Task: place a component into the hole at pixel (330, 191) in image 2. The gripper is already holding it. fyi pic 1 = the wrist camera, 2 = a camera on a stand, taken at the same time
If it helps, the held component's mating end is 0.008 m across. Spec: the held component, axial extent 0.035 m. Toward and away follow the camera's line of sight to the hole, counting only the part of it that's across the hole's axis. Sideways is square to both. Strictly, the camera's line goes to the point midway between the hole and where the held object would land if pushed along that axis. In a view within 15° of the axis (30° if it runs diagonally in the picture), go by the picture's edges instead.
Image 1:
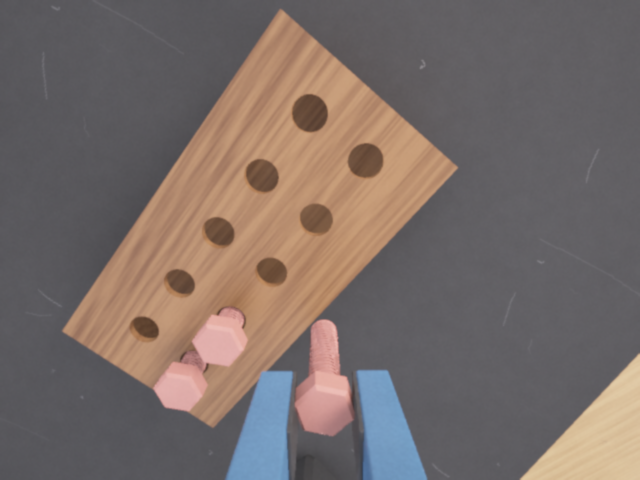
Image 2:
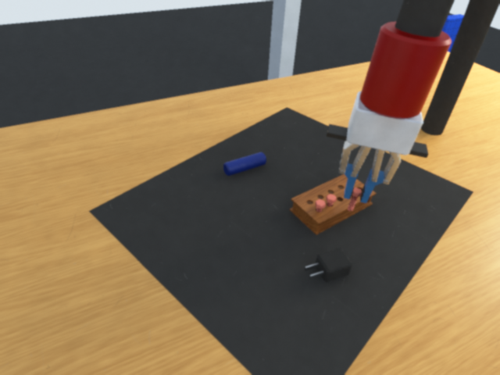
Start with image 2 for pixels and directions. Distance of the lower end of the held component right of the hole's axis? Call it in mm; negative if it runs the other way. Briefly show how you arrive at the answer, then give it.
Tip at (350, 209), hole at (330, 191)
Gap along the axis ≈ 1.3 mm
Pushed straight in, it lands at (350, 210)
Its miss has a component of 23.1 px right
Scale that way ≈ 0.71 px/mm
Offset = 23.1 / 0.71 = 32.5 mm
Answer: 32.5
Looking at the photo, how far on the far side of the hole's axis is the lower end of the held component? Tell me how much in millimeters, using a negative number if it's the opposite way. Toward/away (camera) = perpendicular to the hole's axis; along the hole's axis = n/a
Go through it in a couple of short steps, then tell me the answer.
Image 2: tip at (350, 209), hole at (330, 191)
Image 1: tip at (323, 330), hole at (218, 233)
Let g be the gap along the axis, d the offset away from image 2's camera, and s the offset to the right in image 2
s ≈ 32.4 mm
In image 2 it looks -17.6 mm out along the axis: 0.77 g + 0.64 d - 0.02 s = -17.6
In image 1 it looks 1.1 mm out along the axis: 0.42 g - 0.7 d - 0.58 s = 1.1
Solving: g = 1.1 mm, d = -27.8 mm
Answer: -27.8
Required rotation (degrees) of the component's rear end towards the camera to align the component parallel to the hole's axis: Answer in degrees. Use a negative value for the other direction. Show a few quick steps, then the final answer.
Tip at (350, 209)
30 mm back along its center line: (356, 193)
If it were straight, that would be at (355, 193)
The difference has a component of 0.5 px farther from the camera
At about 0.47 px/mm, that's 0.5 / 0.47 = 1.1 mm
Its rear end leans asin(1.1 / 30) = 2° that way, so its tip points closer to the camera
Answer: 2
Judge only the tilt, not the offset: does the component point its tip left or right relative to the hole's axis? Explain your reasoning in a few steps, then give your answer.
Tip at (350, 209)
30 mm back along its center line: (356, 193)
If it were straight, that would be at (355, 193)
The difference has a component of 1.0 px right
At about 0.77 px/mm, that's 1.0 / 0.77 = 1.3 mm
Its rear end leans asin(1.3 / 30) = 2° that way, so its tip points left
Answer: Left
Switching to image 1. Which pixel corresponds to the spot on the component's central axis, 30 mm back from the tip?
(324, 398)
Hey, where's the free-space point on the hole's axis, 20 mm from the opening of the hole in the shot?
(193, 259)
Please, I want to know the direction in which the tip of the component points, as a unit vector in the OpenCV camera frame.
[0.00, -0.30, 0.95]
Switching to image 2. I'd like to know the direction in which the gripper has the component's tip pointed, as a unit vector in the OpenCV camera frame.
[-0.09, 0.76, 0.64]
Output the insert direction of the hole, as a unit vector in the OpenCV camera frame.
[-0.04, 0.76, 0.65]
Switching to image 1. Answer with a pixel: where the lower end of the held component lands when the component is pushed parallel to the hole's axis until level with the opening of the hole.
(323, 328)
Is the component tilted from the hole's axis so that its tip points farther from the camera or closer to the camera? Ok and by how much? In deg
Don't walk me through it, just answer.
Farther, 2°
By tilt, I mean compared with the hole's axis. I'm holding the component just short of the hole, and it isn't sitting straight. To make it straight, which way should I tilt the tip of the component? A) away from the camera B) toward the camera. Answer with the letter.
B
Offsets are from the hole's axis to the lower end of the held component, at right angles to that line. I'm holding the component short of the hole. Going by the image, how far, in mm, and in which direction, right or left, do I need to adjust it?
38.9 mm, left
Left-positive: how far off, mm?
-38.9 mm
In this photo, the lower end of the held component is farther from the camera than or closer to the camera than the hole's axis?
Farther
